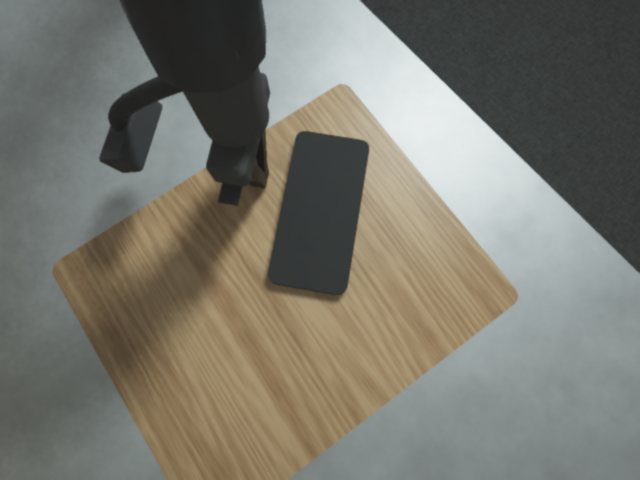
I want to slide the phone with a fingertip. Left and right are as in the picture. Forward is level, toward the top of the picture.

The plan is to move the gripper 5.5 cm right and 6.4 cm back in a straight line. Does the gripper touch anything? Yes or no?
Yes
